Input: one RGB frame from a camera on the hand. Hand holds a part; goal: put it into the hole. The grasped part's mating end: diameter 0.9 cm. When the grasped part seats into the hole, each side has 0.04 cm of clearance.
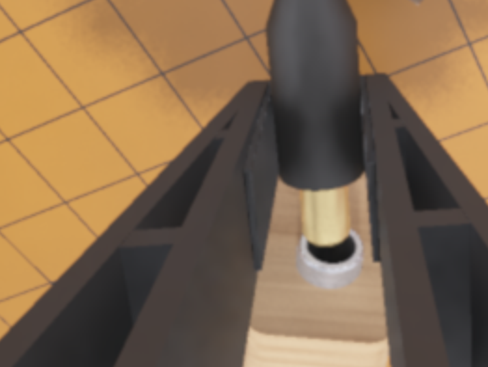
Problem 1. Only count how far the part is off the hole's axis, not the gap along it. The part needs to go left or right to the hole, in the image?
Right

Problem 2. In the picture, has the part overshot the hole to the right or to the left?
It has overshot to the left.

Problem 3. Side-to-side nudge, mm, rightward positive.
1.0 mm

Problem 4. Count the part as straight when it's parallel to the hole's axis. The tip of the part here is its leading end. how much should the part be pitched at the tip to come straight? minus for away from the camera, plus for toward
-13°

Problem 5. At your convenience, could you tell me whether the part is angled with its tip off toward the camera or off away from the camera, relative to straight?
Toward

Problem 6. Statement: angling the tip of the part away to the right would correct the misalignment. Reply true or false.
false
